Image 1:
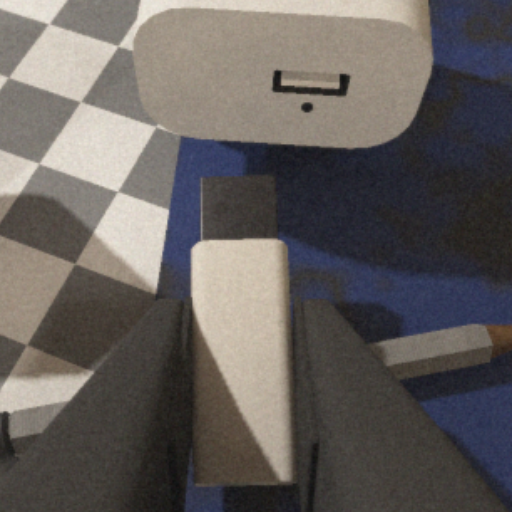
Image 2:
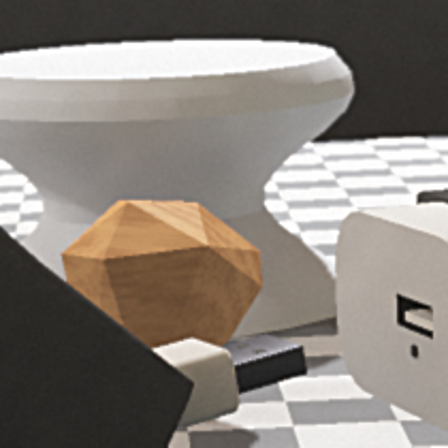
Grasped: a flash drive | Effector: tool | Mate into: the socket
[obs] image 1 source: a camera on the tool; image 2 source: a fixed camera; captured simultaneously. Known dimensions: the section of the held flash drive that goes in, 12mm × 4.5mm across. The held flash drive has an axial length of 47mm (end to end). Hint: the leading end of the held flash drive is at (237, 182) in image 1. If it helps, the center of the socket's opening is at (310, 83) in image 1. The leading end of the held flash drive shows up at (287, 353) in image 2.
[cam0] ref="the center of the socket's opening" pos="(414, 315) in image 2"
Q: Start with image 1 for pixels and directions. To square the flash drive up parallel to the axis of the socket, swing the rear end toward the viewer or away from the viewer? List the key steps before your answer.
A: If it were straight, the flash drive would be seen about 54° from end-on
It's seen about 61° from end-on
Its rear end leans 61 - 54 = 7° away from the viewer, so its tip points toward the viewer
Final answer: Toward
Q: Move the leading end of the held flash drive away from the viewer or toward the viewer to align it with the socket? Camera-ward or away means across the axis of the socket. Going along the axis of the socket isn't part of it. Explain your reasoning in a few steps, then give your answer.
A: Image 1: tip at (237, 182), socket at (310, 83)
Image 2: tip at (287, 353), socket at (414, 315)
Let g be the gap along the axis, d the offset away from image 1's camera, and s the offset to the right in image 1
s ≈ -10.8 mm
In image 1 it looks 14.8 mm out along the axis: 0.71 g + 0.7 d + 0.05 s = 14.8
In image 2 it looks 3.3 mm across the axis (down is positive): 0.98 d + 0.2 s = 3.3
Solving: g = 16.1 mm, d = 5.6 mm
Final answer: Toward
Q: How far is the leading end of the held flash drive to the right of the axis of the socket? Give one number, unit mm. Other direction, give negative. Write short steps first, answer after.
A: Tip at (237, 182), socket at (310, 83)
Gap along the axis ≈ 16.1 mm
Pushed straight in, it lands at (244, 104)
Its miss has a component of 65.0 px to the left
Scale that way ≈ 6.0 px/mm
Offset = 65.0 / 6.0 = 10.8 mm
Final answer: -10.8
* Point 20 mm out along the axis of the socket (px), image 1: (307, 184)
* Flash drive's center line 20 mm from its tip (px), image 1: (240, 300)
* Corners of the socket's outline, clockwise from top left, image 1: (273, 69), (351, 74), (346, 96), (271, 92)
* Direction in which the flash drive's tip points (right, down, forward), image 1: [-0.03, -0.95, 0.31]
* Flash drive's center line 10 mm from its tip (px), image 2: (228, 370)
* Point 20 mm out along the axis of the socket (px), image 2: (289, 330)
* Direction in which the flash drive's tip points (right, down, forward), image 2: [0.88, -0.18, 0.45]
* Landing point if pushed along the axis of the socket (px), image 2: (385, 341)
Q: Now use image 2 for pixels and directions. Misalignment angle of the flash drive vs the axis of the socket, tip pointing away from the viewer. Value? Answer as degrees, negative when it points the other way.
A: 4
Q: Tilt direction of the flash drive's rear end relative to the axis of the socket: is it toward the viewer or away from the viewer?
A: Toward
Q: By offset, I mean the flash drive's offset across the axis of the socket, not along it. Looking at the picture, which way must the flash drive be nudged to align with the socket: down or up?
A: Up
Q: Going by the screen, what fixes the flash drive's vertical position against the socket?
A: Bring it higher
